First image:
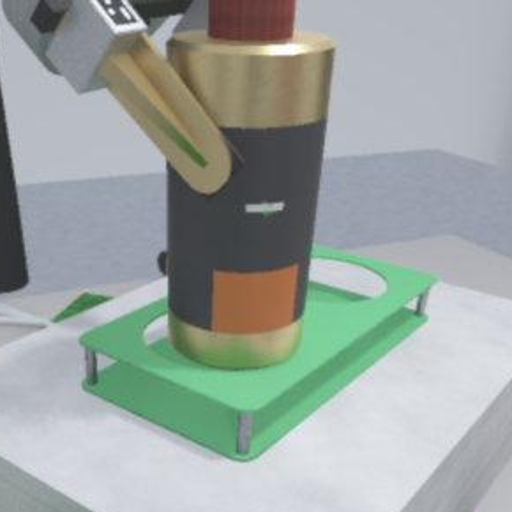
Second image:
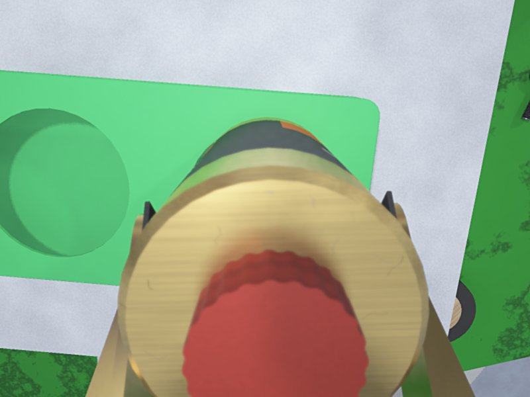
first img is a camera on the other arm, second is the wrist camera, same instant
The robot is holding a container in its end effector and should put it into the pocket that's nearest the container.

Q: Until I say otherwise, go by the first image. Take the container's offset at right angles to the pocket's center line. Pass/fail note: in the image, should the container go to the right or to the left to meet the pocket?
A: To the left
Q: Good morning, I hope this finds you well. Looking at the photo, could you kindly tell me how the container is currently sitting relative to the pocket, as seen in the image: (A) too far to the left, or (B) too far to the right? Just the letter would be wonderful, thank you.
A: B
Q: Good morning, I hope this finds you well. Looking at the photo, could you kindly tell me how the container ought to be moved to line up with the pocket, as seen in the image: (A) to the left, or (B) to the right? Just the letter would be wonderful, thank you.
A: A
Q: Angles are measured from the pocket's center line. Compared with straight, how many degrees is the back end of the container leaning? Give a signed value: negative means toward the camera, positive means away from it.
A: -2.1°
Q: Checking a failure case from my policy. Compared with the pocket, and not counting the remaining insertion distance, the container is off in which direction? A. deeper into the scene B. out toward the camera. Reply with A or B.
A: B
